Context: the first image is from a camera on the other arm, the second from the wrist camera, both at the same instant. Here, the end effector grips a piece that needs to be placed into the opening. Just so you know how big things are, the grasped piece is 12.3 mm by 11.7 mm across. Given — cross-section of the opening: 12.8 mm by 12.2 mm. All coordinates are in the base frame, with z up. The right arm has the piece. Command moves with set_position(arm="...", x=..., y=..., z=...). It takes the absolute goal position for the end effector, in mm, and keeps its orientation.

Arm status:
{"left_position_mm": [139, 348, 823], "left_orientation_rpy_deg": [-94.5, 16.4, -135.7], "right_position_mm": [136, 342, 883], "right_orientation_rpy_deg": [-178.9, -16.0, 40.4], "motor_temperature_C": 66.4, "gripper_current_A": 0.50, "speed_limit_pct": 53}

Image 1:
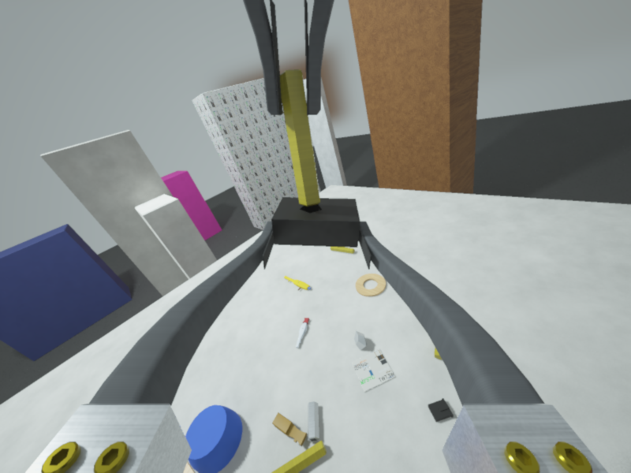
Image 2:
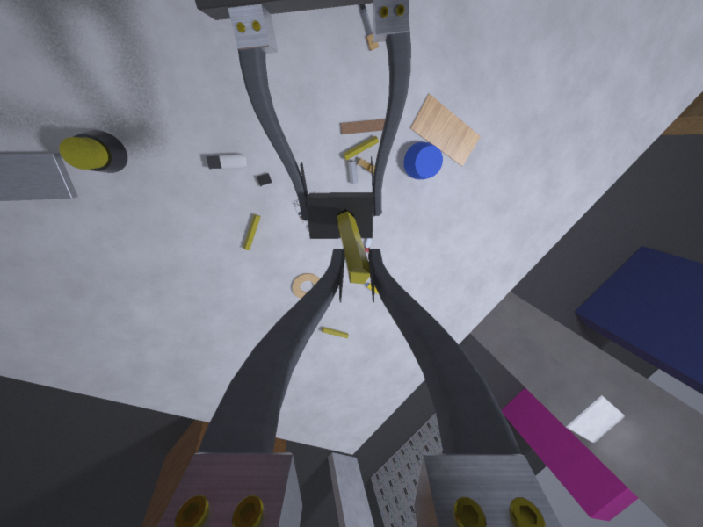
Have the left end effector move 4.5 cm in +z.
set_position(arm="left", x=139, y=348, z=868)
